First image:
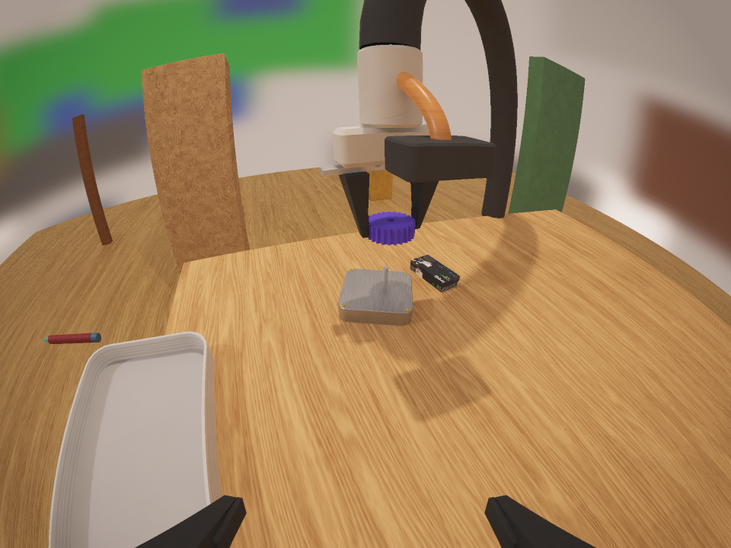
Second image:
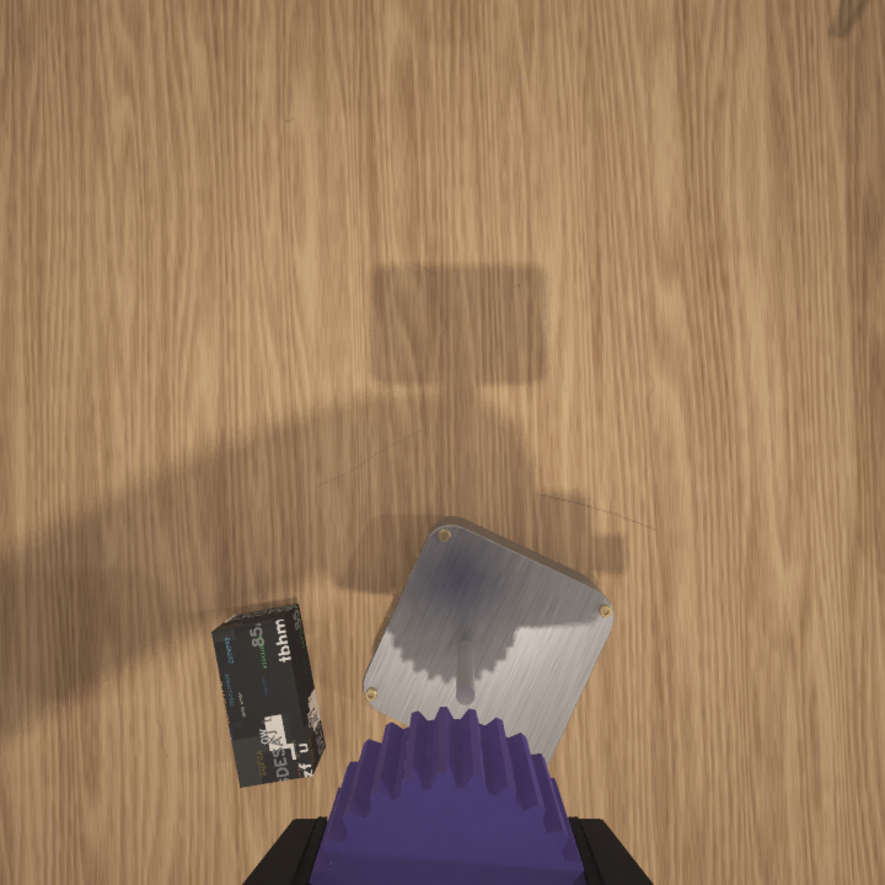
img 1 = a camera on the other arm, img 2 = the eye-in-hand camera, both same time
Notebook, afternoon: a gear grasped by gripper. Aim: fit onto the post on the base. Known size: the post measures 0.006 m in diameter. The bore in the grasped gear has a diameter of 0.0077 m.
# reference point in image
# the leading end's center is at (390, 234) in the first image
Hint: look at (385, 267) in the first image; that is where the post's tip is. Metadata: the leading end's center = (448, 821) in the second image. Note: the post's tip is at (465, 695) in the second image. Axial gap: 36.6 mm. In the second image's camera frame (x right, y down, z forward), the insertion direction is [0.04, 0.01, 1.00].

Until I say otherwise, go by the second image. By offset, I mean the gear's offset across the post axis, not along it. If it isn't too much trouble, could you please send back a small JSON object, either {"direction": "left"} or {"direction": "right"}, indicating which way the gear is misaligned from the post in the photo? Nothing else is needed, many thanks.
{"direction": "left"}

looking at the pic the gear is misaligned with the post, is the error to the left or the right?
to the left

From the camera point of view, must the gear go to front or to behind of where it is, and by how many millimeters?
To front, 2 mm

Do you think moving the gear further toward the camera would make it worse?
No

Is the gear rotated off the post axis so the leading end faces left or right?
Left

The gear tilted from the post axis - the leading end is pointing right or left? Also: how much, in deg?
2 degrees left
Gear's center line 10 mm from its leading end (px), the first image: (390, 225)
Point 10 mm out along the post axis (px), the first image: (386, 259)
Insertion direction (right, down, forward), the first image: [-0.02, 0.84, 0.54]
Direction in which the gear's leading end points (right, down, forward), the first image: [0.03, 0.84, 0.54]
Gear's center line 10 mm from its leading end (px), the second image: (448, 878)
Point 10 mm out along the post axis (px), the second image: (465, 719)
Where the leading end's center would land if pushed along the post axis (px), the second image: (453, 700)
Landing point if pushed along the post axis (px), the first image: (388, 266)

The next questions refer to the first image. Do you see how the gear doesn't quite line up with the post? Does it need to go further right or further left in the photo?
It needs to go further left.

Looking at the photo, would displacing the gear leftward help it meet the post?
Yes
